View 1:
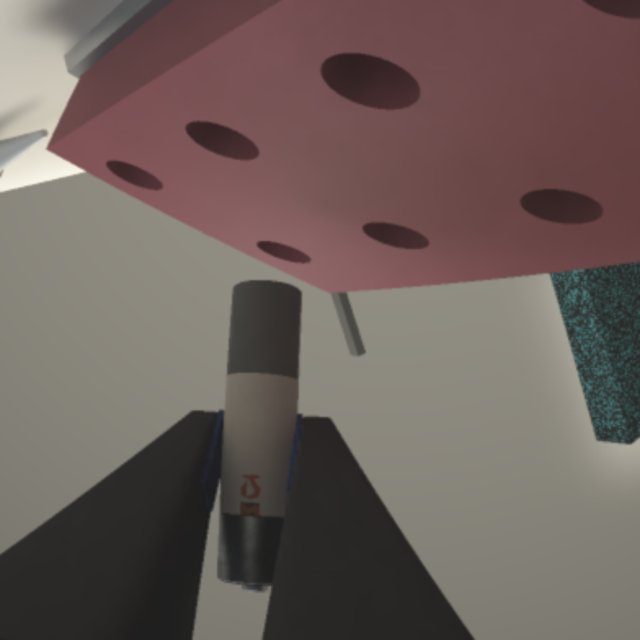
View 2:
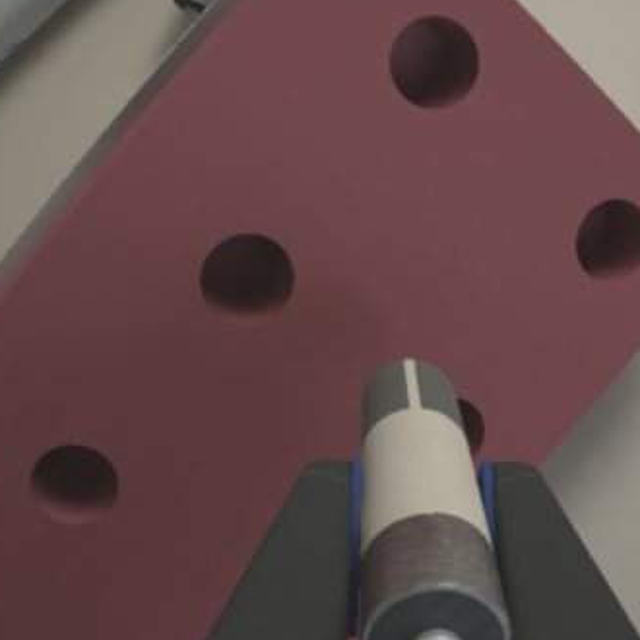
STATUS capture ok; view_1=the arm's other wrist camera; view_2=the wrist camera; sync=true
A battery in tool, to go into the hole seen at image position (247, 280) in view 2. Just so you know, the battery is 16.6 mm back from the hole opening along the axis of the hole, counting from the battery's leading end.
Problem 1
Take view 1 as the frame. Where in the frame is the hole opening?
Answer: (395, 236)
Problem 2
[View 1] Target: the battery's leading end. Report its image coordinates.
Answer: (267, 288)
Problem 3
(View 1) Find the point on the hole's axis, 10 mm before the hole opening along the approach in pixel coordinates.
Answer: (381, 291)
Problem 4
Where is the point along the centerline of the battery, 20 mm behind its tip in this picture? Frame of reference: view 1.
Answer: (260, 419)
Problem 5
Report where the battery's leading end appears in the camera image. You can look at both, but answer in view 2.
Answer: (408, 402)
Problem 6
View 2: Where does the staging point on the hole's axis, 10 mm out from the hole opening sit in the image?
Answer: (258, 302)
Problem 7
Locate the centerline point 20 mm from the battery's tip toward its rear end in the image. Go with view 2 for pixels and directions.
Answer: (418, 486)
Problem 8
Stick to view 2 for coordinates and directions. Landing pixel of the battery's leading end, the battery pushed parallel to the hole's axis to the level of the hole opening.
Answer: (371, 354)
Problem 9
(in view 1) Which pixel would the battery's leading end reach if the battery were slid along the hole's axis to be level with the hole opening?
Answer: (298, 191)
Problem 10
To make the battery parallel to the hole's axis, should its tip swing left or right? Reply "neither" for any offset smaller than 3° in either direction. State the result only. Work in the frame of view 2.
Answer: Left
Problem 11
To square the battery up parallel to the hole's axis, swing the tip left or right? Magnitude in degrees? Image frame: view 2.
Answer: 14° left
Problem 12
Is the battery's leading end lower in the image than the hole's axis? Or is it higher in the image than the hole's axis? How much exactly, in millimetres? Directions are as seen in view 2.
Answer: 11 mm lower
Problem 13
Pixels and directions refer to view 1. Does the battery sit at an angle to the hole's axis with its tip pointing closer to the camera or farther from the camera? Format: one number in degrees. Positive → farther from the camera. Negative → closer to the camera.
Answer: +3
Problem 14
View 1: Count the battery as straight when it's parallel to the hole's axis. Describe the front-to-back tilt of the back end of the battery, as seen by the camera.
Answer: Leaning toward the camera
